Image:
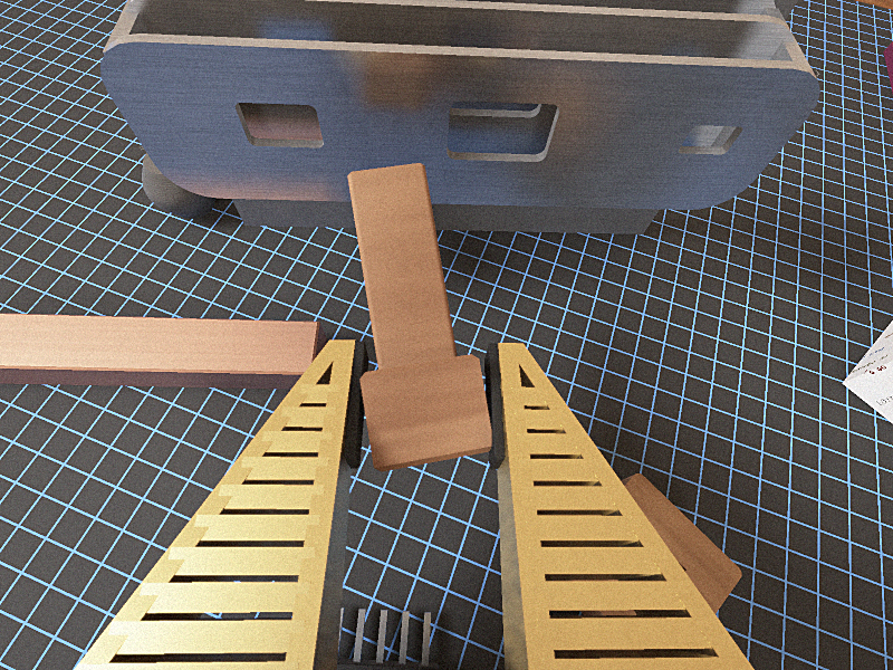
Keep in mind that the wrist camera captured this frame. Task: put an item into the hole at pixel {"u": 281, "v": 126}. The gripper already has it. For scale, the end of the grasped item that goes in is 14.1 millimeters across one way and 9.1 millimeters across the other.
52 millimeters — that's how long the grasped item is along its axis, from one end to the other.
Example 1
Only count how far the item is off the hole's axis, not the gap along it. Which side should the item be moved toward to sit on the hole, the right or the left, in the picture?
left
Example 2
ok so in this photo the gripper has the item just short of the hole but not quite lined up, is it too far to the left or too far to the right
too far to the right
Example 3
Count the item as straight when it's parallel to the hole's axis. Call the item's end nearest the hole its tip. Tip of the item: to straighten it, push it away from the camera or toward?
Away
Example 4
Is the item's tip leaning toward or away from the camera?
It's leaning toward the camera.
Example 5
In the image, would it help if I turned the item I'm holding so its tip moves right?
Yes
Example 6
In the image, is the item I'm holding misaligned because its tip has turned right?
No
